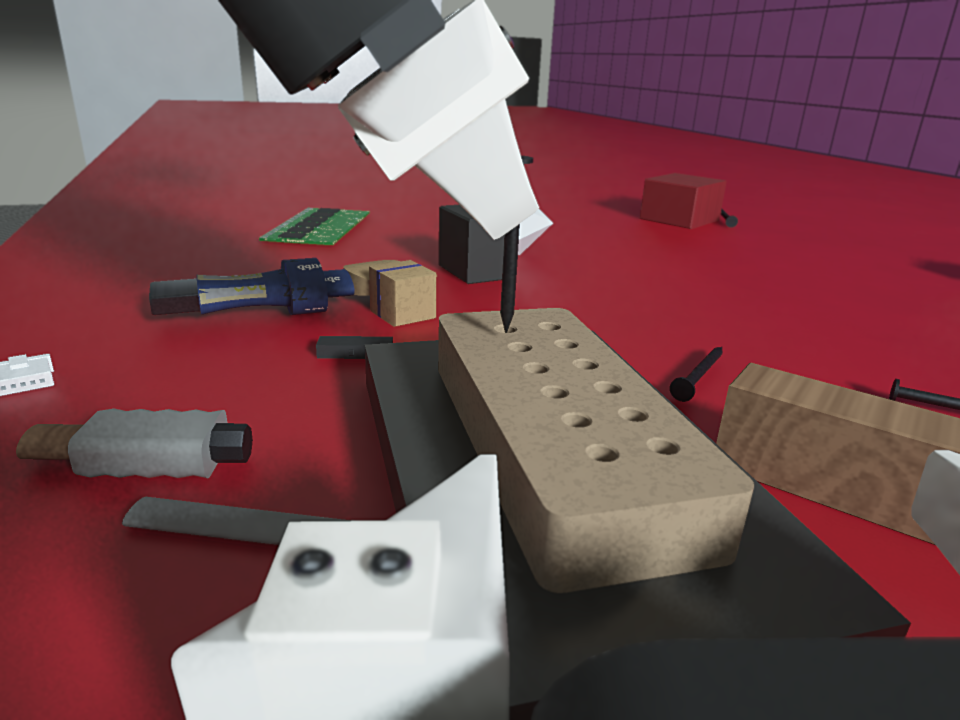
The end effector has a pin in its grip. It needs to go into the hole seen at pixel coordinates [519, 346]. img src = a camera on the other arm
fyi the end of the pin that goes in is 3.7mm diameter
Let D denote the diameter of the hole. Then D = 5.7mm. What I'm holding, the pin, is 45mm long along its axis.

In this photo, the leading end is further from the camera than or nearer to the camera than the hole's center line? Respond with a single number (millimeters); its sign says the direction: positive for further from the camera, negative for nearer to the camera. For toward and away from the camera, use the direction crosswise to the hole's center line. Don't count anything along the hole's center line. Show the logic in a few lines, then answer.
Leading end at (506, 332), hole at (519, 346)
Gap along the axis ≈ 2.2 mm
Pushed straight in, it lands at (505, 340)
Its miss has a component of 5.7 px further from the camera
Scale that way ≈ 1.47 px/mm
Offset = 5.7 / 1.47 = 3.9 mm
=> +3.9
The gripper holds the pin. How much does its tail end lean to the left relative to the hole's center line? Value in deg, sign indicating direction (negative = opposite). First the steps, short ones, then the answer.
Leading end at (506, 332)
20 mm back along its center line: (510, 259)
If it were straight, that would be at (510, 259)
The difference has a component of 0.0 px to the left
At about 3.96 px/mm, that's 0.0 / 3.96 = 0.0 mm
Its tail end leans asin(0.0 / 20) = 0° that way
=> 0
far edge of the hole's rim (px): (520, 342)
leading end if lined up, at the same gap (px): (520, 339)
